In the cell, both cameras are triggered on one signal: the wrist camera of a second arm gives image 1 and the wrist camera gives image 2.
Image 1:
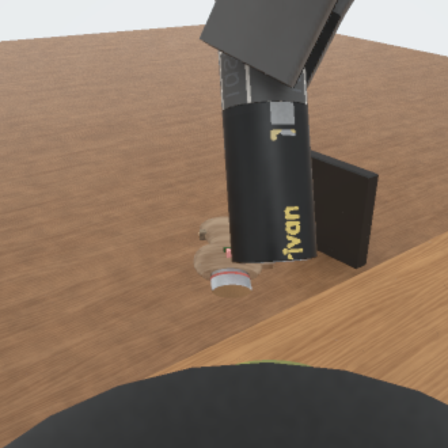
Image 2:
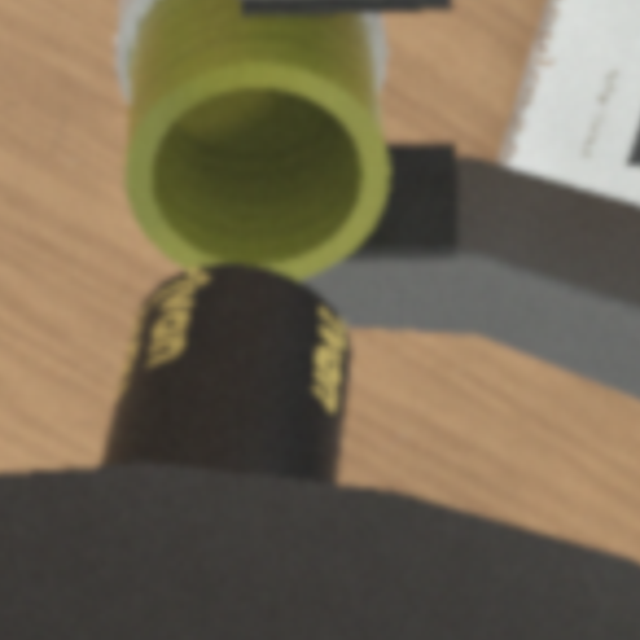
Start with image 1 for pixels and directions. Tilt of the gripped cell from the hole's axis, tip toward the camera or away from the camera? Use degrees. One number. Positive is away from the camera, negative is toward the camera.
-8
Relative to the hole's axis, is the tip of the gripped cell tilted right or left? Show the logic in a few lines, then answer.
Tip at (274, 260)
30 mm back along its center line: (265, 119)
If it were straight, that would be at (276, 117)
The difference has a component of 10.8 px left
At about 4.79 px/mm, that's 10.8 / 4.79 = 2.3 mm
Its back end leans asin(2.3 / 30) = 4° that way, so its tip points right
=> right
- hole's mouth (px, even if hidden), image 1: (271, 378)
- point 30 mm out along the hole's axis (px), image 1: (273, 241)
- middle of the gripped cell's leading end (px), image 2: (241, 345)
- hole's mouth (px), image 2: (256, 178)
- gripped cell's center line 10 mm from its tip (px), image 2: (226, 430)
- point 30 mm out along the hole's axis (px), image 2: (265, 379)
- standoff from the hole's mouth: 25.6 mm
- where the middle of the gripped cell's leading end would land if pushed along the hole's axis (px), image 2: (236, 177)
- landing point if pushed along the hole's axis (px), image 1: (273, 375)
